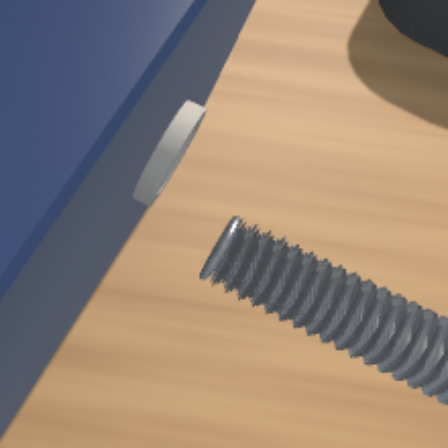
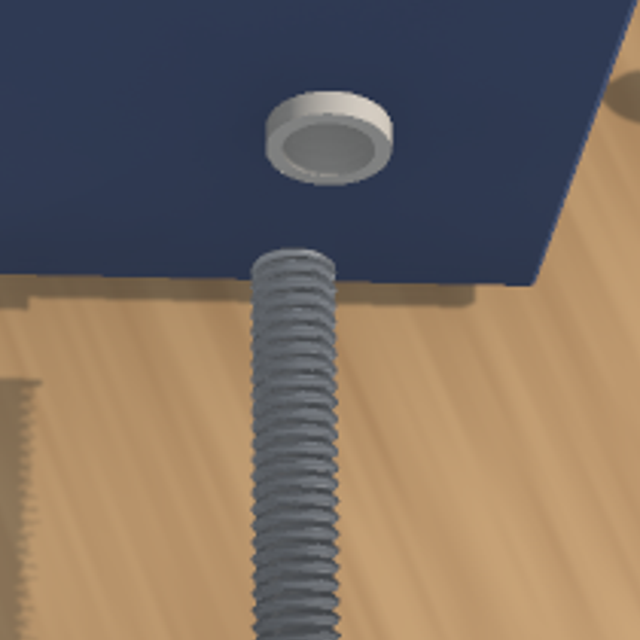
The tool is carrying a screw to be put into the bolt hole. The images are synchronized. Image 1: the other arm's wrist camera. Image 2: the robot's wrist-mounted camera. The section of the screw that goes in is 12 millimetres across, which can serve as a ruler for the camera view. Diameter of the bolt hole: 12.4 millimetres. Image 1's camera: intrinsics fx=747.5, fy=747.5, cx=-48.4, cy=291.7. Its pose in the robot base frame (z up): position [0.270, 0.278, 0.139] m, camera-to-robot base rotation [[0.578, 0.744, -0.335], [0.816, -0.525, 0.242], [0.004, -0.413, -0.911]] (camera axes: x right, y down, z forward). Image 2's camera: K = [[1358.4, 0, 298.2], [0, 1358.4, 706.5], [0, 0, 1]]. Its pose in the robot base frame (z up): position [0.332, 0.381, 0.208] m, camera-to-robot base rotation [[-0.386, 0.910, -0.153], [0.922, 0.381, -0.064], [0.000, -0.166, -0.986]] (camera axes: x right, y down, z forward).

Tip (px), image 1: [216, 246]
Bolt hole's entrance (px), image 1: [178, 159]
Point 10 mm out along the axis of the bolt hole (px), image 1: [238, 189]
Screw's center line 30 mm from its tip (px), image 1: [400, 338]
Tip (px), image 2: [293, 267]
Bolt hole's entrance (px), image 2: [328, 150]
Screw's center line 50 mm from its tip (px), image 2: [296, 621]
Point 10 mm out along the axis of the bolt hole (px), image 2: [327, 220]
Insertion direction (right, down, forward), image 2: [0.02, -0.99, 0.17]
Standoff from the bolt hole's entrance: 12 mm
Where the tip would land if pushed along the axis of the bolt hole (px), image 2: [295, 188]
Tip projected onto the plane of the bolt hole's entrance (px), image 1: [150, 211]
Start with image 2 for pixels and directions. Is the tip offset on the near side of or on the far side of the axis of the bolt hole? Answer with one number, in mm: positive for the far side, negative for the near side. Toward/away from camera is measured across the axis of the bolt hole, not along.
9
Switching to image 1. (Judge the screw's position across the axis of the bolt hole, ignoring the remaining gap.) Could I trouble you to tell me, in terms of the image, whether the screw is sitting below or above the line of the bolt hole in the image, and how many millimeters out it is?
Below, 9 mm
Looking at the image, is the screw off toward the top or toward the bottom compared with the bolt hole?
It's off toward the bottom of the image.
